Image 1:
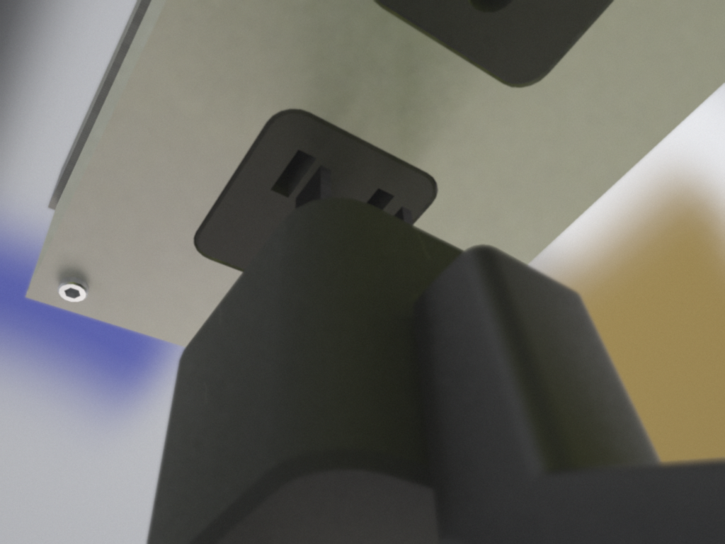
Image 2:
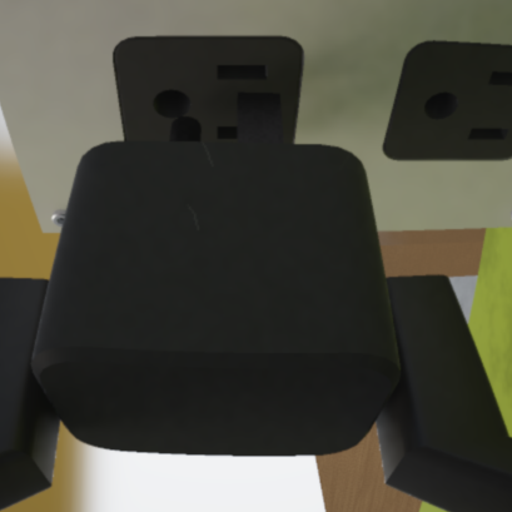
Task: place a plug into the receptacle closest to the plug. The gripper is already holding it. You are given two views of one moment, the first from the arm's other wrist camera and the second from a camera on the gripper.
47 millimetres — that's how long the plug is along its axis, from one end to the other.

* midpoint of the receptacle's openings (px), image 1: [314, 217]
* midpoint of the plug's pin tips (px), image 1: [333, 227]
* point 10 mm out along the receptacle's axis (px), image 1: [317, 266]
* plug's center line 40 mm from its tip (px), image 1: [338, 501]
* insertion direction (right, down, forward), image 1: [-0.09, -0.70, 0.71]
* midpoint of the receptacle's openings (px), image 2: [208, 104]
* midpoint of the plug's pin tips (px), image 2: [223, 126]
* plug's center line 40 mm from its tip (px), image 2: [216, 359]
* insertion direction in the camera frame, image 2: [-0.02, -0.73, 0.68]
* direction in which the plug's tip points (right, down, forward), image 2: [0.02, -0.71, 0.71]
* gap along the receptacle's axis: 3.6 mm
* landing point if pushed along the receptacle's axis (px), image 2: [223, 111]
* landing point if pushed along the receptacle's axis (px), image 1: [332, 210]
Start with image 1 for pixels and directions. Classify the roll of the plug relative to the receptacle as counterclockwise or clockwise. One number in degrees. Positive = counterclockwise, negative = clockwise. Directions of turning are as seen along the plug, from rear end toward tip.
0
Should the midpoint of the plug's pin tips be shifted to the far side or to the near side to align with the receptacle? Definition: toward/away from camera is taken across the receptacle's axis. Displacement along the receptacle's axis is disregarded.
far side
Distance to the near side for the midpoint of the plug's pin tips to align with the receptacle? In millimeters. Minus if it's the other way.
-1.1
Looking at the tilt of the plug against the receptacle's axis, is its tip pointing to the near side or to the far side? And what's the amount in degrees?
0°
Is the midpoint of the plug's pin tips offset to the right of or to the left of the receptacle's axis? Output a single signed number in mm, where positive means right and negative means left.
+2.6
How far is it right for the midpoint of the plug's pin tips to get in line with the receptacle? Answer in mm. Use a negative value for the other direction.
-2.6
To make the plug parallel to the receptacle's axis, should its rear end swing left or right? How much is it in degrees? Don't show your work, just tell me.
right, 3°
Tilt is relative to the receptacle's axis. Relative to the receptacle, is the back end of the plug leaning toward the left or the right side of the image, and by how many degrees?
Toward the left side, 3 degrees
